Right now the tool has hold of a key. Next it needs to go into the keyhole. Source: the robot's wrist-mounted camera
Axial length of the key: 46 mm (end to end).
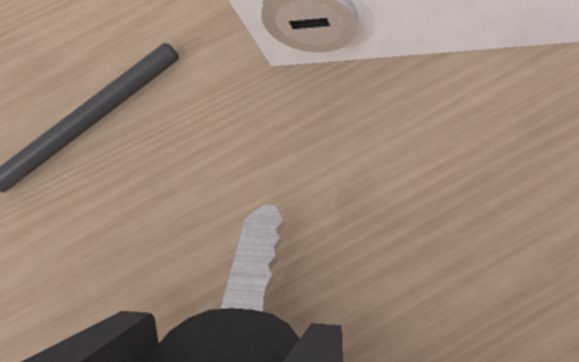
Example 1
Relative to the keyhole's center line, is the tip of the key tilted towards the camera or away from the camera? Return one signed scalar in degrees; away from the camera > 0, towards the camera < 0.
5
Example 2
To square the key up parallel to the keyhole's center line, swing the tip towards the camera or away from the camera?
towards
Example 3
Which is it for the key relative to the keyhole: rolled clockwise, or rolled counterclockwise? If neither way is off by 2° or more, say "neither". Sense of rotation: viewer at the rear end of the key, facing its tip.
clockwise
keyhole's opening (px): (309, 23)
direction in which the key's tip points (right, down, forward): [0.07, -0.84, 0.54]
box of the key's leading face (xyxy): [263, 204, 277, 210]
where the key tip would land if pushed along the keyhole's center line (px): (294, 42)
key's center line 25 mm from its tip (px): (236, 340)
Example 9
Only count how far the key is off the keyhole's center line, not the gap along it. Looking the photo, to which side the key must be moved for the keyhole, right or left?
Right
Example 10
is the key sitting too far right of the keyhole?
no
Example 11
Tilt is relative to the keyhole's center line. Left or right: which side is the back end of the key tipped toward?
Left
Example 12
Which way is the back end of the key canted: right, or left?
It's canted left.
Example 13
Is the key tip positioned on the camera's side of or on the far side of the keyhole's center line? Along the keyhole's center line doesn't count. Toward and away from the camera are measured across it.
far side
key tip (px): (270, 207)
